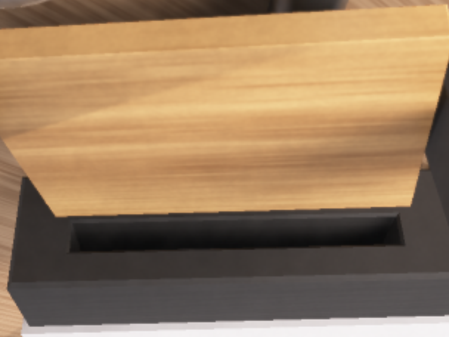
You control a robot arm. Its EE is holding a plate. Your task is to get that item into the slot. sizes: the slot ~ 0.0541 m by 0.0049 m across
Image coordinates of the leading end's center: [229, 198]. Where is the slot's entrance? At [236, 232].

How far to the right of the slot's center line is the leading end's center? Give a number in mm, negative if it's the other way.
-2

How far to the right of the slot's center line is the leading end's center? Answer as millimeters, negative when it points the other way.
-2

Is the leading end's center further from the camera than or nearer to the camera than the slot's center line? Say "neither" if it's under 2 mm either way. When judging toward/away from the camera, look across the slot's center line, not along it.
neither

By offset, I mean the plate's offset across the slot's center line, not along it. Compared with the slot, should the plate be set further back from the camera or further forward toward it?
Further forward

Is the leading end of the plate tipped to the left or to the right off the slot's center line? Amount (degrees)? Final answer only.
7 degrees right

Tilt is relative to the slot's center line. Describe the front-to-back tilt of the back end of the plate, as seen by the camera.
Leaning toward the camera

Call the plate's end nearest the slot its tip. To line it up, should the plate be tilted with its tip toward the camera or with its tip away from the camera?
Tilt it 2° with its tip toward the camera.

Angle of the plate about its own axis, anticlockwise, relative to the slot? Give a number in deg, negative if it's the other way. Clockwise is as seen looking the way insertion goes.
-3

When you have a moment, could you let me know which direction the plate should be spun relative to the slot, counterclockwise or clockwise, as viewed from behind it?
Counterclockwise
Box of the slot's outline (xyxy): [69, 215, 402, 250]
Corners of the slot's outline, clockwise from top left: [71, 222], [396, 215], [402, 243], [69, 250]
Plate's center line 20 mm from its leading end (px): [214, 132]
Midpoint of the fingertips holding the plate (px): [211, 81]
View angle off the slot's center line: 24 degrees
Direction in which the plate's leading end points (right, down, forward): [0.11, 0.57, 0.82]
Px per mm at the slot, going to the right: 6.1
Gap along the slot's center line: 11 mm
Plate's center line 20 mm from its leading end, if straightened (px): [234, 129]
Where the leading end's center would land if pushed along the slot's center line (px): [226, 227]
